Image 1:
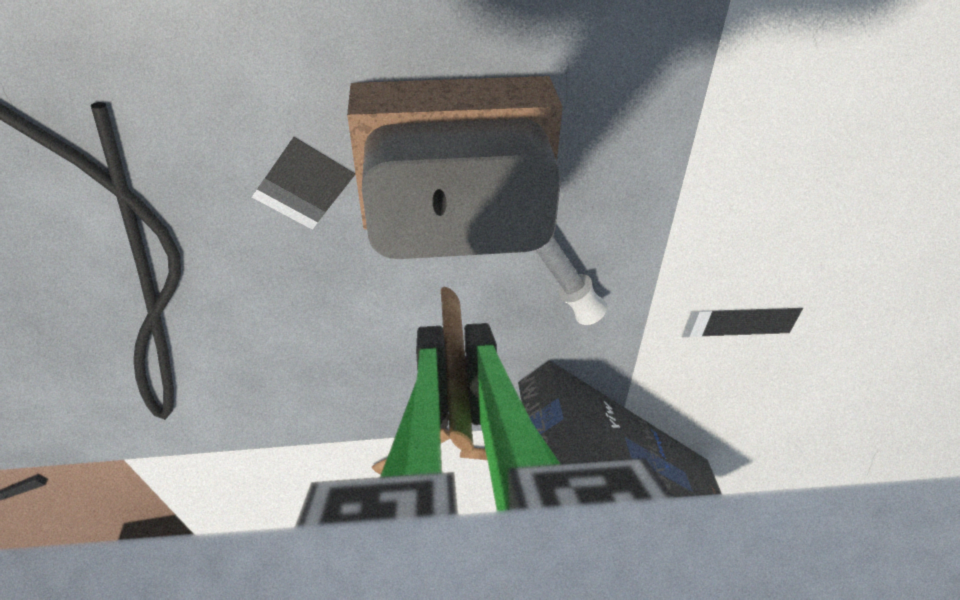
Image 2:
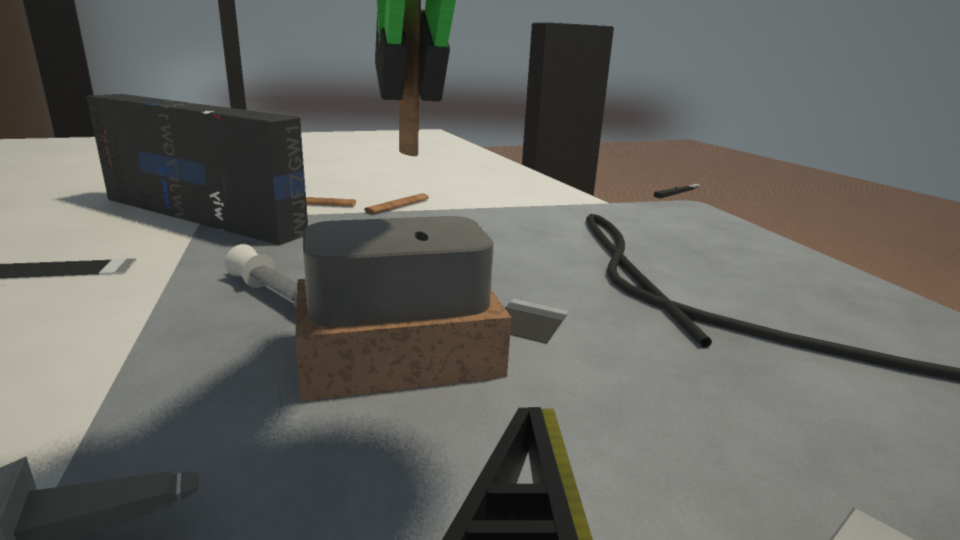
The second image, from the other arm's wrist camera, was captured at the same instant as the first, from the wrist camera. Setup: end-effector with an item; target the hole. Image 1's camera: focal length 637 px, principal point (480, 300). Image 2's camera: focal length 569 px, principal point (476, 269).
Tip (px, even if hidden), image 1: (450, 296)
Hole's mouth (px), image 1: (439, 202)
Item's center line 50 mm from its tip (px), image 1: (461, 439)
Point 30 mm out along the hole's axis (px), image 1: (445, 267)
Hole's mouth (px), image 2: (421, 236)
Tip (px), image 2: (408, 154)
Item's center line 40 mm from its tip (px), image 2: (410, 23)
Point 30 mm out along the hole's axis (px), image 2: (421, 141)
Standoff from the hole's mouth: 23 mm
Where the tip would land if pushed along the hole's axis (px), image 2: (408, 220)
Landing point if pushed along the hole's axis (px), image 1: (445, 247)

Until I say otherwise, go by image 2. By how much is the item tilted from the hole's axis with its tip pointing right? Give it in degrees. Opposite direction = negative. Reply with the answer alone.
-1

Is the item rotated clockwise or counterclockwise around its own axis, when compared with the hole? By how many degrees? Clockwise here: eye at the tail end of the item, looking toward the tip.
Counterclockwise, 27 degrees

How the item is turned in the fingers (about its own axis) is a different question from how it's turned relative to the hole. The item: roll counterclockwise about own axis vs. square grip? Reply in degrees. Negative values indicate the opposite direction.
27

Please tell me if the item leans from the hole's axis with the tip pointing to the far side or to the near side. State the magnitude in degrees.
Far side, 1 degree

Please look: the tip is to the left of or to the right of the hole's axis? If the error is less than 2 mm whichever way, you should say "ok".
Left

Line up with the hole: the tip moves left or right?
Right

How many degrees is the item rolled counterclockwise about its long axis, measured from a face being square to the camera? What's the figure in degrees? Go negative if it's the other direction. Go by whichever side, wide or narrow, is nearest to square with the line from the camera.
36

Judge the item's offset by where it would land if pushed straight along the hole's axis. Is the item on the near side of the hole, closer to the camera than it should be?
No

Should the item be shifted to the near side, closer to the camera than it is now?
Yes

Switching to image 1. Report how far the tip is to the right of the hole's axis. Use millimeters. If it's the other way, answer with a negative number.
0
